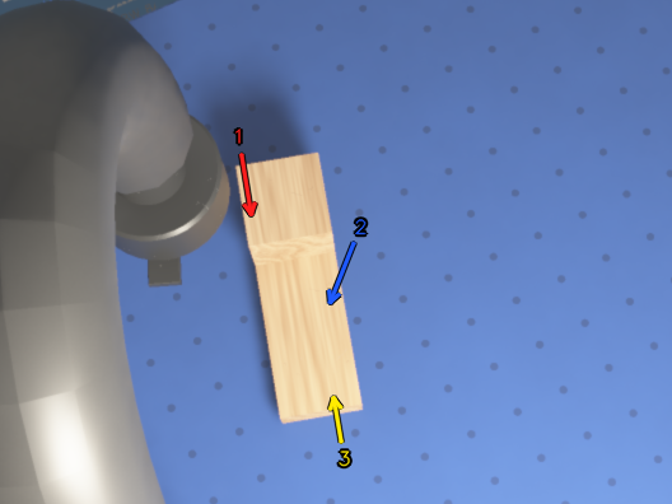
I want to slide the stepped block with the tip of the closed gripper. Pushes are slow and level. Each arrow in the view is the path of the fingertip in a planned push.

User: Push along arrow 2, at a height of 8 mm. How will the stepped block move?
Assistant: It slides, and turns clockwise by about 10° (seen from above).
